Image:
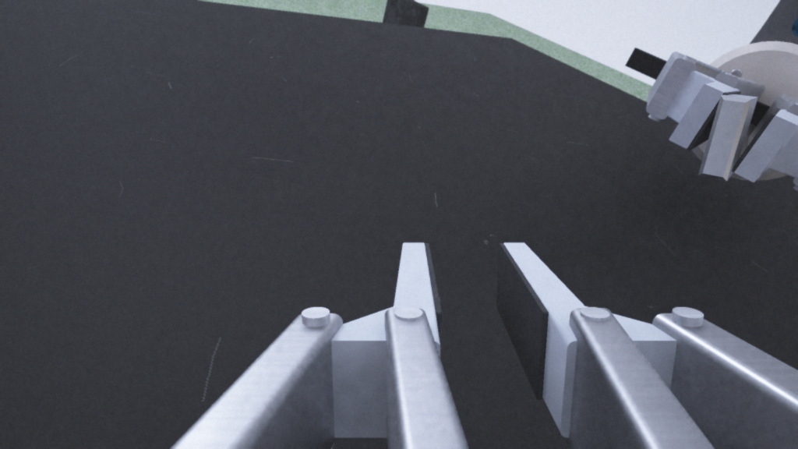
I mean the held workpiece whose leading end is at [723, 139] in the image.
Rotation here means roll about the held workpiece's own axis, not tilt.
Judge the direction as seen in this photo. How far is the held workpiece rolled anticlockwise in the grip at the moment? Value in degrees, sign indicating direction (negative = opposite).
17.5

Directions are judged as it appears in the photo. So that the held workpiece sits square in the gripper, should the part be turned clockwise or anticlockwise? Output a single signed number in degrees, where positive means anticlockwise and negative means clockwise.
-17.5

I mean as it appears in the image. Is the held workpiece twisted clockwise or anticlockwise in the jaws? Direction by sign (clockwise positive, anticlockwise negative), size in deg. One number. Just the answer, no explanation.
-17.5

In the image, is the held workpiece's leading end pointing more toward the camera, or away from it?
Toward
